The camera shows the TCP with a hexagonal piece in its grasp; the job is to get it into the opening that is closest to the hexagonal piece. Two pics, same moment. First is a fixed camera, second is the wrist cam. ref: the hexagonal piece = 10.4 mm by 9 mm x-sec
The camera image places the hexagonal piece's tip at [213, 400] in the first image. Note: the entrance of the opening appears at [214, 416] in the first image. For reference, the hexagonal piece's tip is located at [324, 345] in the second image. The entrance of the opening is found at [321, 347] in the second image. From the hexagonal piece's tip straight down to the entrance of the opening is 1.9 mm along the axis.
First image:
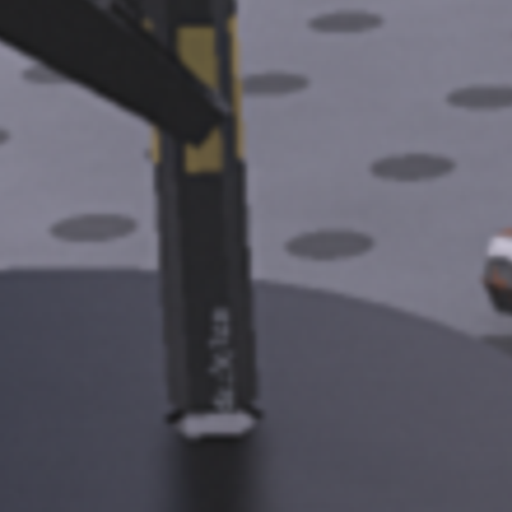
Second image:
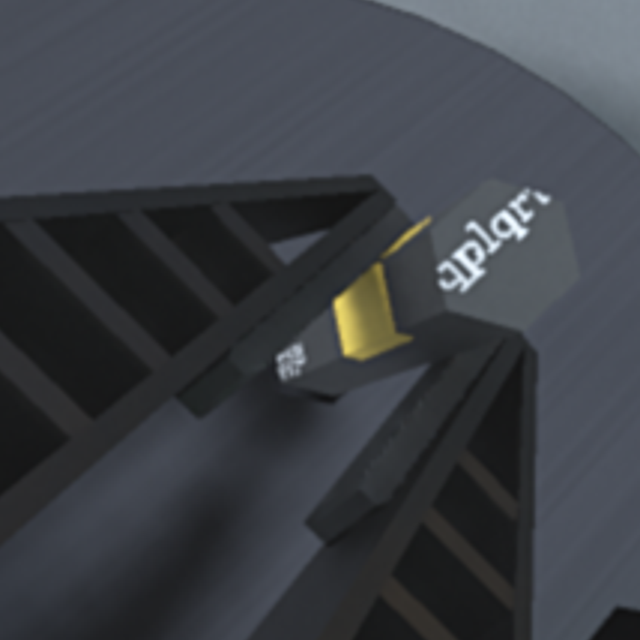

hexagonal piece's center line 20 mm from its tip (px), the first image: [203, 233]
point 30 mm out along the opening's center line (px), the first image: [199, 165]
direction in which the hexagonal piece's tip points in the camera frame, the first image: [0.06, 0.97, 0.24]
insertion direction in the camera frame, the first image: [0.06, 0.97, 0.24]
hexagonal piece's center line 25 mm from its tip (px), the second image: [383, 315]
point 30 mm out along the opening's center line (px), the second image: [391, 310]
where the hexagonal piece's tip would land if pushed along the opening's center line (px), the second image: [321, 347]
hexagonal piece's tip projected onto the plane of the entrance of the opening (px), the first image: [214, 416]

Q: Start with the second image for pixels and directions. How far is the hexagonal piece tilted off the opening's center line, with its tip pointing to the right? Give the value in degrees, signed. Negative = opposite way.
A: 0

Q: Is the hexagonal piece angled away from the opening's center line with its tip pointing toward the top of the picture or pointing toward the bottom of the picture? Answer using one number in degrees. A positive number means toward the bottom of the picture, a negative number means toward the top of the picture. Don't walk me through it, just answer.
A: 0
